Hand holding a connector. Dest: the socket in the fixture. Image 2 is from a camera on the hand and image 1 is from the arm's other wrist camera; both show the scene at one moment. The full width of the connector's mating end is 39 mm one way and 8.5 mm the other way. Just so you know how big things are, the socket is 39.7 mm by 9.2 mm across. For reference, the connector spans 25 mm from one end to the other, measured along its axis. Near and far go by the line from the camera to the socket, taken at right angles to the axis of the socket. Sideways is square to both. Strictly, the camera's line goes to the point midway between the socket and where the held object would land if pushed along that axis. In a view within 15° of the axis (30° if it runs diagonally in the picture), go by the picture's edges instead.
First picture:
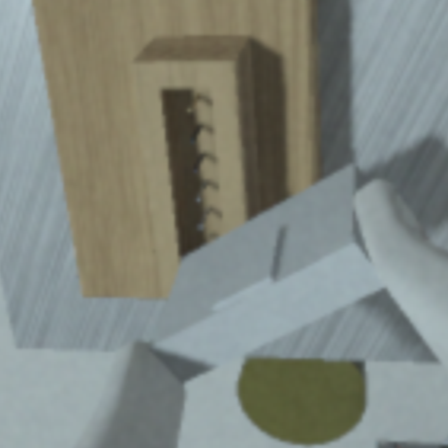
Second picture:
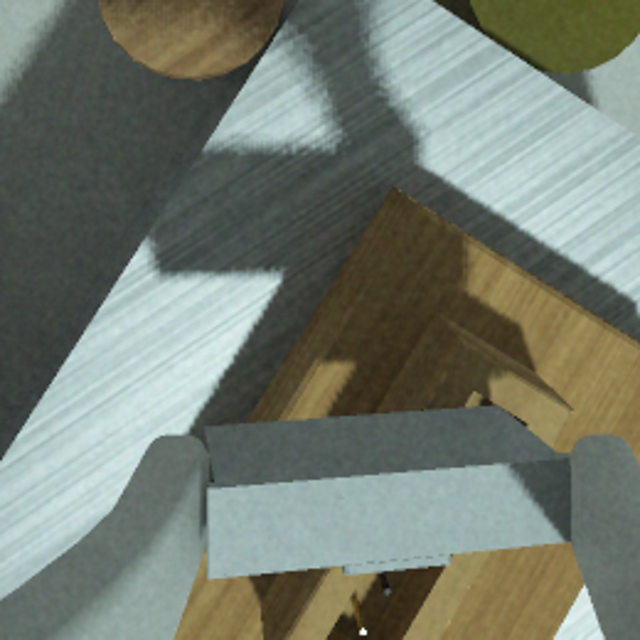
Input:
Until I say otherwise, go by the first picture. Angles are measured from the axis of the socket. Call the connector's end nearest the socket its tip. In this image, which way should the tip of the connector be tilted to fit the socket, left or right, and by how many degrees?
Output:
Right, 2 degrees
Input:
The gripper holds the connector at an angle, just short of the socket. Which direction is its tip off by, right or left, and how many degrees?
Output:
Left, 2 degrees
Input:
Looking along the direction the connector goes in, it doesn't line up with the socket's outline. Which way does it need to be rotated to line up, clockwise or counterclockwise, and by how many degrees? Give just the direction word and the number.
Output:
counterclockwise 57
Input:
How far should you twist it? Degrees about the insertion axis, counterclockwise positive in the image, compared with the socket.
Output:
+57
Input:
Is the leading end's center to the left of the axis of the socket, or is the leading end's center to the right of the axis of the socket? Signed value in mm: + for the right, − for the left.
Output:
+17
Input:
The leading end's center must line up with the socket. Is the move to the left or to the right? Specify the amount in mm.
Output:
Left, 17 mm
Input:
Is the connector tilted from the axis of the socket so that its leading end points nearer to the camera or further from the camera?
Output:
Nearer
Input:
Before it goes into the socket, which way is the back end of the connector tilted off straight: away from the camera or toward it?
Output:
The back end is tilted 5° away from the camera.
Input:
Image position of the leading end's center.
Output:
(278, 228)
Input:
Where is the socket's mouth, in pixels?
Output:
(195, 189)
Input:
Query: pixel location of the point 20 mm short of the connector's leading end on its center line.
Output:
(264, 299)
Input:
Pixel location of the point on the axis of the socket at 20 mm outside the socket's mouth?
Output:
(170, 244)
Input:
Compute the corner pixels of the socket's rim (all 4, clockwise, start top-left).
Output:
(159, 88), (210, 87), (227, 280), (181, 279)
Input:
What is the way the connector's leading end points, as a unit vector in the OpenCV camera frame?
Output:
[0.12, -0.47, 0.87]
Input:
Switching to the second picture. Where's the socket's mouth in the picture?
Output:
(424, 537)
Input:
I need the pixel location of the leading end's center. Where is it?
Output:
(355, 448)
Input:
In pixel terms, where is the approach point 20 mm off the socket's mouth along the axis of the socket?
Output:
(459, 616)
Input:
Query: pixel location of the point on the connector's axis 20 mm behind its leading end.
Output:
(389, 501)
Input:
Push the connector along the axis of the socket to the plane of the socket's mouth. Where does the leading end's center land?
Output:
(352, 439)
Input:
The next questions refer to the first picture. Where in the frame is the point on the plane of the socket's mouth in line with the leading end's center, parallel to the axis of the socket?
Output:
(280, 219)
